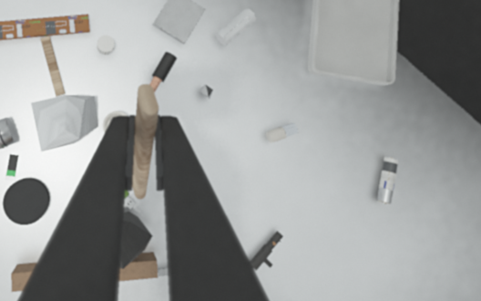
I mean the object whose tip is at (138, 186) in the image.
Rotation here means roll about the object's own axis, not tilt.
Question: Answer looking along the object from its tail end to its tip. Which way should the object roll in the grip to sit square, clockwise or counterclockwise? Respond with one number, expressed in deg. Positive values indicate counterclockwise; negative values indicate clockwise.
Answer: -15
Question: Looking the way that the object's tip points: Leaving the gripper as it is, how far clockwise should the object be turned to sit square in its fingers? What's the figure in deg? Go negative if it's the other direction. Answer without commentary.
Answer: 15
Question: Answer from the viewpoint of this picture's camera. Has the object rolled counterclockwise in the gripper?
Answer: yes
